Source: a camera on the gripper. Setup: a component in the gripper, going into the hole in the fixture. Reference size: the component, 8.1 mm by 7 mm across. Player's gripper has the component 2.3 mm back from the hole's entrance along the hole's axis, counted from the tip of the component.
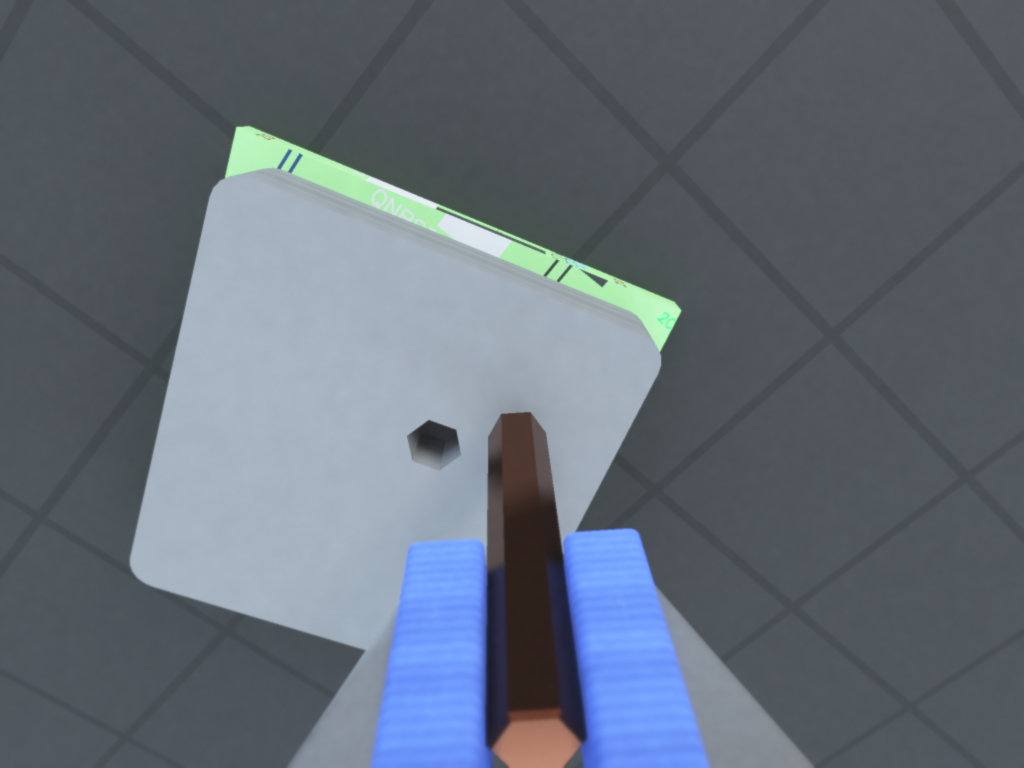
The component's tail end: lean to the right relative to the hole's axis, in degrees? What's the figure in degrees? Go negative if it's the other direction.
2
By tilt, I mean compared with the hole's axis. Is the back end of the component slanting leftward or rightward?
It slants rightward.
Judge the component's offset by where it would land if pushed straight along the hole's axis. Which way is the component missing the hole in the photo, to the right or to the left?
It's missing it to the right.
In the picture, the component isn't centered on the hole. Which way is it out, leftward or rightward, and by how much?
Rightward, 11 mm
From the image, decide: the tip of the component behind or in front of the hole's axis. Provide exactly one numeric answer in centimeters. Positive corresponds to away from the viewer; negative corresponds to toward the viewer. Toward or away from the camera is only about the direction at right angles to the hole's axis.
-0.5
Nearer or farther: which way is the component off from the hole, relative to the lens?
Nearer
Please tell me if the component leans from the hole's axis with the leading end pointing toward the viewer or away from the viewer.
toward
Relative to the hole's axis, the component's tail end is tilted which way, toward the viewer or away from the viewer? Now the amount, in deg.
away, 4°
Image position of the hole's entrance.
[434, 445]
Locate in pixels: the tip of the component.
[517, 433]
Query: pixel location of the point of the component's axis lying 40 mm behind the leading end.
[531, 665]
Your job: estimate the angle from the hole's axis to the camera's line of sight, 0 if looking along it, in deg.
28°
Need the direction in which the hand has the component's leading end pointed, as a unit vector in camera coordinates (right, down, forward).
[-0.04, -0.46, 0.89]
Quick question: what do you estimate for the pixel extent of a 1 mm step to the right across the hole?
6.9
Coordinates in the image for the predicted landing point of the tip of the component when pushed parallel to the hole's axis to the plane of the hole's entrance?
[517, 425]
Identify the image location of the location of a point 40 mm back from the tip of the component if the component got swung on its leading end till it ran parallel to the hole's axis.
[518, 642]
